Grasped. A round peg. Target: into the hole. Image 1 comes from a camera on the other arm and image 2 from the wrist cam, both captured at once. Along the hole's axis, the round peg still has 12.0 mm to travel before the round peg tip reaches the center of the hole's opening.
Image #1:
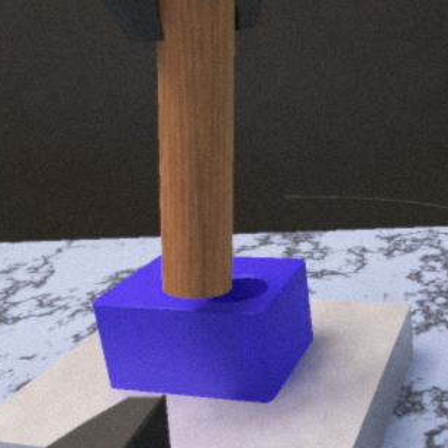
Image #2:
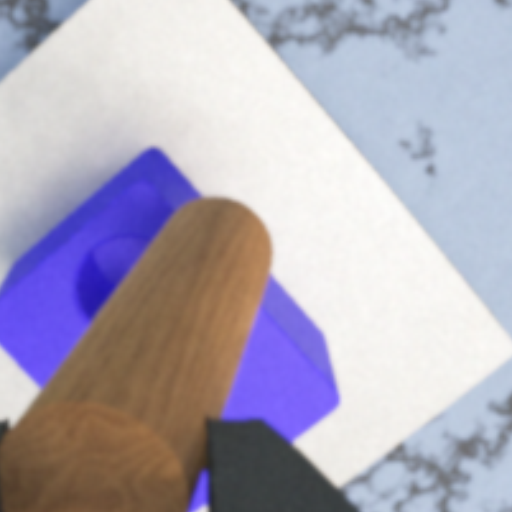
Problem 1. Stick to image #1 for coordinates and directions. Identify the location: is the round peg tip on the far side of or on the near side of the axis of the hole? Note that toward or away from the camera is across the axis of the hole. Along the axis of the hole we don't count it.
near side
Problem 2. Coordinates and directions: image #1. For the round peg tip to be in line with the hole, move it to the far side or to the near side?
far side
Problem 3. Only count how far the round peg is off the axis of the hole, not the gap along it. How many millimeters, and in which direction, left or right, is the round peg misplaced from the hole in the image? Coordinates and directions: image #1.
15 mm, left
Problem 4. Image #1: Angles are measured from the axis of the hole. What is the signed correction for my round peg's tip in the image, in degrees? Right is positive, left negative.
8.0°
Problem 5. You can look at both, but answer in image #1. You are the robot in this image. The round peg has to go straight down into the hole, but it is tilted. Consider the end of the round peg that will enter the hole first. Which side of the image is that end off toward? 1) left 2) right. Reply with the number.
1
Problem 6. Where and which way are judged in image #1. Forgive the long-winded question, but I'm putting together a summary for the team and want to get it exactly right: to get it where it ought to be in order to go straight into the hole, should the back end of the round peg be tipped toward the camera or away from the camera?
Toward
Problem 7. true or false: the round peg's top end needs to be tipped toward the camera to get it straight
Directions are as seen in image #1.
true
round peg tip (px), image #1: (197, 286)
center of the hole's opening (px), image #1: (236, 288)
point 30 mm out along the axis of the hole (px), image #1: (227, 222)
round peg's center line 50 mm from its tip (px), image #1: (196, 159)
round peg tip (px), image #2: (217, 251)
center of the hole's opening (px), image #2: (130, 291)
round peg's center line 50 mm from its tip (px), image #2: (174, 331)
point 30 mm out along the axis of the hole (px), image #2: (118, 337)
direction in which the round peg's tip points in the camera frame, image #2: [0.21, -0.19, 0.96]
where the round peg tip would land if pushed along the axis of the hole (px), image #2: (217, 236)
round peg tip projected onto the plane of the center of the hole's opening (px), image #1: (202, 314)
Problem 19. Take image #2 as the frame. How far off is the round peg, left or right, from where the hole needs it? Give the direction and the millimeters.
19 mm right
